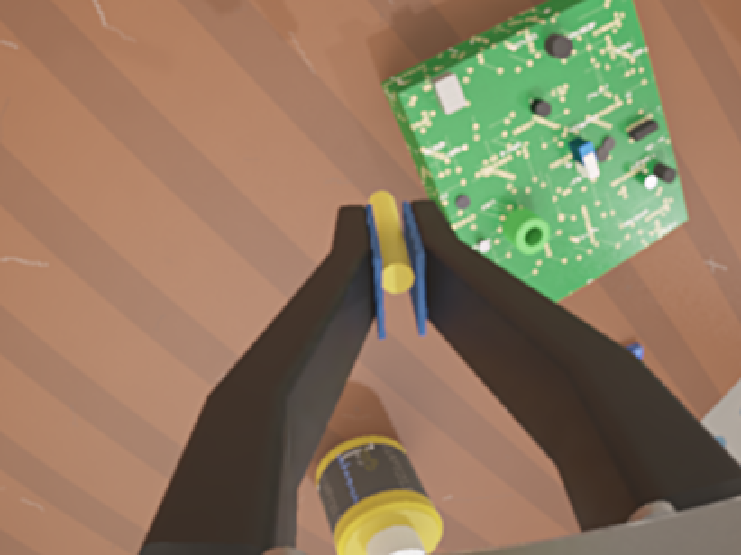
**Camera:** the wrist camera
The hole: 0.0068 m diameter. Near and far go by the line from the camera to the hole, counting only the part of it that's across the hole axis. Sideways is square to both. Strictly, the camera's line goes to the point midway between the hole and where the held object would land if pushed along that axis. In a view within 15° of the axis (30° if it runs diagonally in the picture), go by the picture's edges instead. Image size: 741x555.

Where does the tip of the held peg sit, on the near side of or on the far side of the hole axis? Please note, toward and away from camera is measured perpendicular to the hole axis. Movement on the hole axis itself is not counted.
Near side

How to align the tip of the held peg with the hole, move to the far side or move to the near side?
Far side

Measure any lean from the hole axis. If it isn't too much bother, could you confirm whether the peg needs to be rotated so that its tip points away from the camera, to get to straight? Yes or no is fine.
No

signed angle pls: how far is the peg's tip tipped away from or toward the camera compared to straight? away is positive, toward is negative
+8°

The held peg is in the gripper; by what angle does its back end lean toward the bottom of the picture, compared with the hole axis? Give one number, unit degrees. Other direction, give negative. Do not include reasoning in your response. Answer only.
9

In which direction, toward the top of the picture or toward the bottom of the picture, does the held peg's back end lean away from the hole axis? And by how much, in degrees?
9° down
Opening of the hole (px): [533, 236]
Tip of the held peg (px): [381, 203]
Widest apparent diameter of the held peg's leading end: 26 px
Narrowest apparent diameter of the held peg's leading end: 24 px
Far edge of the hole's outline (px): [539, 242]
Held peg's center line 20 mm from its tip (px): [388, 235]
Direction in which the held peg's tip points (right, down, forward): [0.00, -0.25, 0.97]
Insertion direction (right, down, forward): [-0.21, -0.22, 0.95]
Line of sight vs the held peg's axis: 21°
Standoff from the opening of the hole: 21.4 mm
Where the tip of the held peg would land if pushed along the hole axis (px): [359, 178]
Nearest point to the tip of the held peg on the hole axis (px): [567, 263]
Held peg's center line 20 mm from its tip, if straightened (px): [406, 232]
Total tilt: 12°
